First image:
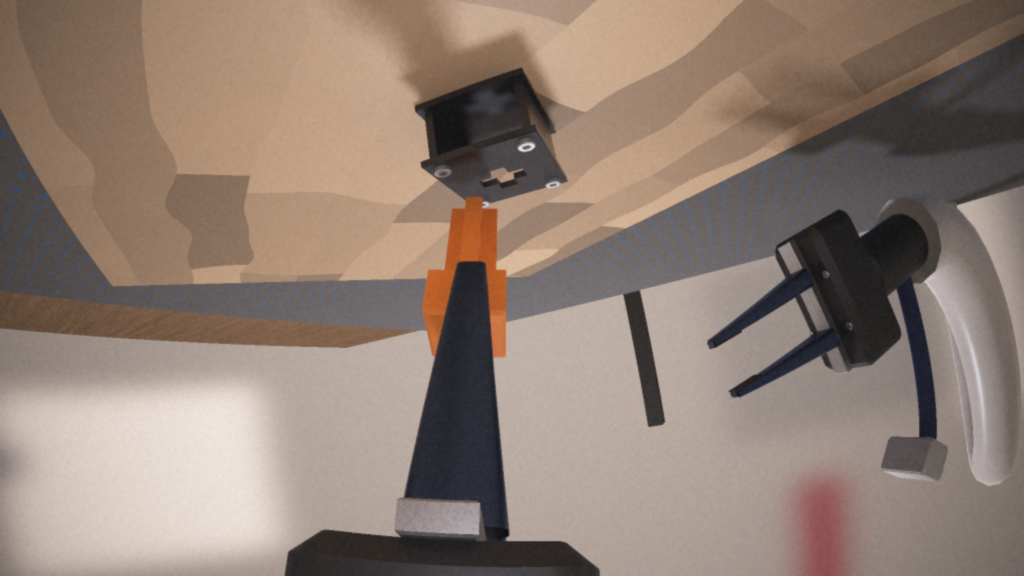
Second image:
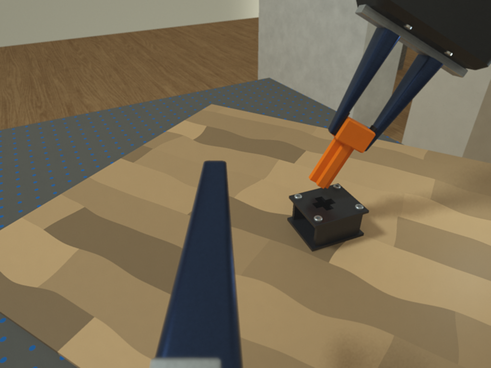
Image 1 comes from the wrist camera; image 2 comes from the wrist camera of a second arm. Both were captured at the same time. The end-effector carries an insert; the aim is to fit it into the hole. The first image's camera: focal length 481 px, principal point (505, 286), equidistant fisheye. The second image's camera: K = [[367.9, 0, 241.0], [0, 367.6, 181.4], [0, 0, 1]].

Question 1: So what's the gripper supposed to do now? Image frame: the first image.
Swing the insert's rear end 8 deg to the right and 30 deg away from the viewer, pivoting on its tip. Twist it 22 deg anticlockwise, as seen from its rear end. Move the insert 1.3 cm to the right and 0.3 cm toward the viewer. Then push it straight in.
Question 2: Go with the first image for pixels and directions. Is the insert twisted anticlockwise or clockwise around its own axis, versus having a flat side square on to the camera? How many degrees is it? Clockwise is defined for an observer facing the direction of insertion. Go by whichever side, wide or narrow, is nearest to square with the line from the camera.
6 deg anticlockwise
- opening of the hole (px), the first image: (503, 178)
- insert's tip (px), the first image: (475, 214)
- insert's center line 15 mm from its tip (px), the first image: (473, 241)
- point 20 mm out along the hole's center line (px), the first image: (512, 227)
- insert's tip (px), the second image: (318, 182)
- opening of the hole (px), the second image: (324, 203)
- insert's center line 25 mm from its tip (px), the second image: (335, 157)
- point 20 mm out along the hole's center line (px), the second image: (326, 182)
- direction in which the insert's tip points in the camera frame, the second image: [-0.47, 0.82, 0.34]
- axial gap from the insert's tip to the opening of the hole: 1.1 cm
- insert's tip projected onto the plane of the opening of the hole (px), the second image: (316, 194)
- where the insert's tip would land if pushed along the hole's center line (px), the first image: (470, 187)
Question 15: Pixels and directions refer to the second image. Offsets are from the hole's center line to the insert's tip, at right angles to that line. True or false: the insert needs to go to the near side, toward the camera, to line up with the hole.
True
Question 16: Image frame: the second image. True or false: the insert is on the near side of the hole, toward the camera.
False
